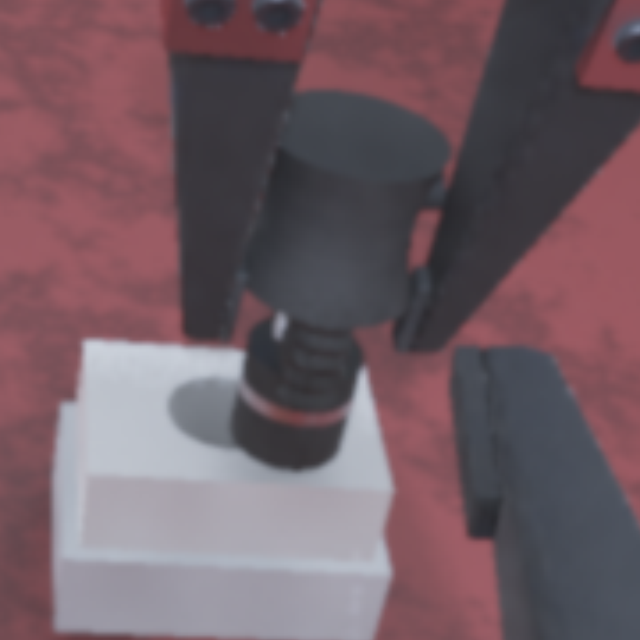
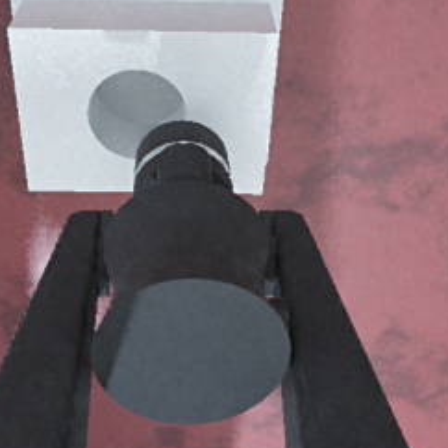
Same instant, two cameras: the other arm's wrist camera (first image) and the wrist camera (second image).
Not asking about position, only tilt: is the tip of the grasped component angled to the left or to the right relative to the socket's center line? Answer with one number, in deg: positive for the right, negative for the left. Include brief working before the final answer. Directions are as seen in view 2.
Tip at (181, 160)
50 mm back along its center line: (188, 319)
If it were straight, that would be at (180, 326)
The difference has a component of 8.1 px to the right
At about 6.44 px/mm, that's 8.1 / 6.44 = 1.3 mm
Its rear end leans asin(1.3 / 50) = 1° that way, so its tip points to the left
Final answer: -1
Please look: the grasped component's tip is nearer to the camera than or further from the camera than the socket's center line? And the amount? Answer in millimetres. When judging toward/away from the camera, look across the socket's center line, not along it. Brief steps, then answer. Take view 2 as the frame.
View 2: tip at (181, 160), socket at (137, 116)
View 1: tip at (284, 437), socket at (224, 411)
Let g be the gap along the axis, d the offset away from view 2's camera, and s the offset to the right in view 2
s ≈ 9.8 mm
In view 2 it looks 8.0 mm out along the axis: 0.46 g + 0.88 d - 0.06 s = 8.0
In view 1 it looks -2.4 mm out along the axis: 0.79 g - 0.61 d + 0.09 s = -2.4
Solving: g = 2.4 mm, d = 8.5 mm
Final answer: further, 8.5 mm
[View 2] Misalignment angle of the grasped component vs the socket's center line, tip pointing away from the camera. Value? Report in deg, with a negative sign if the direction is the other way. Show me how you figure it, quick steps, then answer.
If it were straight, the grasped component would be seen about 31° from end-on
It's seen about 29° from end-on
Its rear end leans 31 - 29 = 2° nearer to the camera, so its tip points further from the camera
Final answer: +2
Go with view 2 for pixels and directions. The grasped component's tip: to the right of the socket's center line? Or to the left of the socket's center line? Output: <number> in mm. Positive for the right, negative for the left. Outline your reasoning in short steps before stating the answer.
Tip at (181, 160), socket at (137, 116)
Gap along the axis ≈ 2.4 mm
Pushed straight in, it lands at (181, 154)
Its miss has a component of 46.6 px to the right
Scale that way ≈ 4.77 px/mm
Offset = 46.6 / 4.77 = 9.8 mm
Final answer: +9.8
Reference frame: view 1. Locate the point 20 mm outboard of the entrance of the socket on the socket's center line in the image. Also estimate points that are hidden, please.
(241, 319)
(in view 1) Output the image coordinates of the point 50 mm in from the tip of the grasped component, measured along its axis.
(346, 181)
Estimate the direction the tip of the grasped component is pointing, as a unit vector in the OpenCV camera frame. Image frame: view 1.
[-0.16, 0.80, 0.58]
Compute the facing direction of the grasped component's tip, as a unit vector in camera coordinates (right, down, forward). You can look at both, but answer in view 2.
[-0.03, -0.57, 0.82]
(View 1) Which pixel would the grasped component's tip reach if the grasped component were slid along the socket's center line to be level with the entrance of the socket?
(282, 447)
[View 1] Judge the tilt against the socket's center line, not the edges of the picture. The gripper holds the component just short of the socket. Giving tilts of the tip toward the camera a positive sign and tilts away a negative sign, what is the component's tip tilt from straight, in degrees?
+2°
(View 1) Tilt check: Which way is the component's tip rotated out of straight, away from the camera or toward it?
The tip is rotated 2° toward the camera.
